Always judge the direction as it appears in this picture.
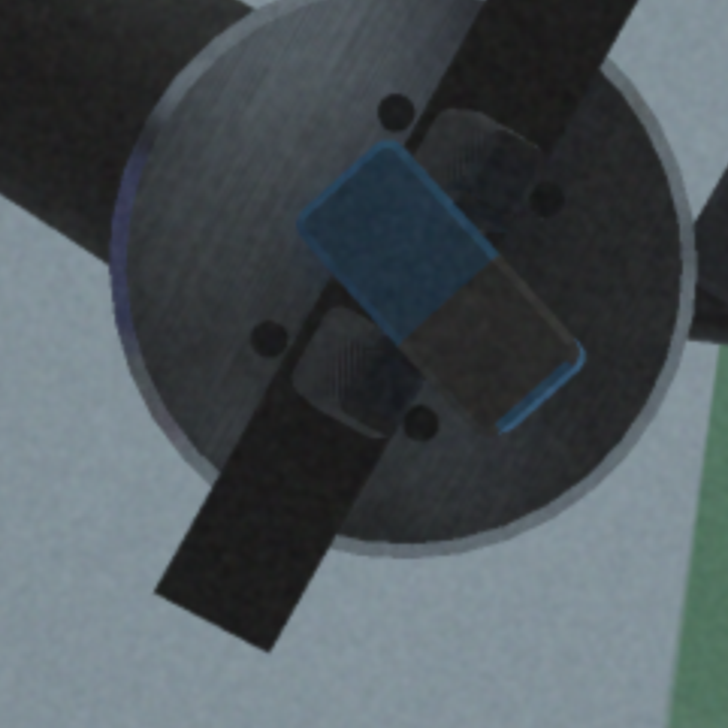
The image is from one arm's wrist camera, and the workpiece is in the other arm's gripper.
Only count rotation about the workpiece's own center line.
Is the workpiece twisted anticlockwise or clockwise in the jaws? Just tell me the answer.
clockwise

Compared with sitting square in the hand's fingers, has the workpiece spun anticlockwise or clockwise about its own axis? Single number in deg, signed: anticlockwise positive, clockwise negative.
-19
